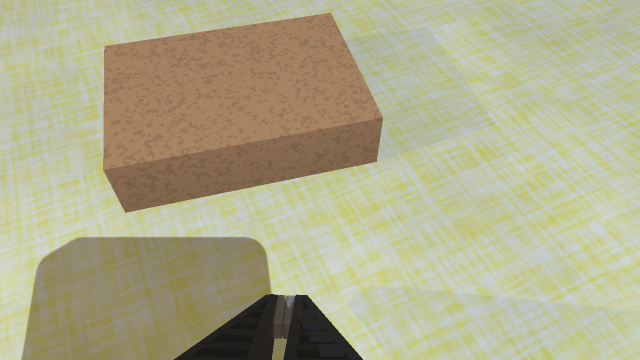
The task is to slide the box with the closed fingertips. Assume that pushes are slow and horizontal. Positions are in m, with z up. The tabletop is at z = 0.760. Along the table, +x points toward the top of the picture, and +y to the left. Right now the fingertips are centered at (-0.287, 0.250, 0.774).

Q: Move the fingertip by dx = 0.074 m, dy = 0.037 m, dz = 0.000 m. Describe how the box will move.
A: It slides, and turns clockwise by about 20° (seen from above).

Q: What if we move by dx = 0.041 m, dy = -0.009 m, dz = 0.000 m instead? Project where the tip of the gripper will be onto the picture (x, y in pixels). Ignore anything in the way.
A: (317, 191)

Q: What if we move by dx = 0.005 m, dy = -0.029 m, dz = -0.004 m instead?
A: (384, 292)
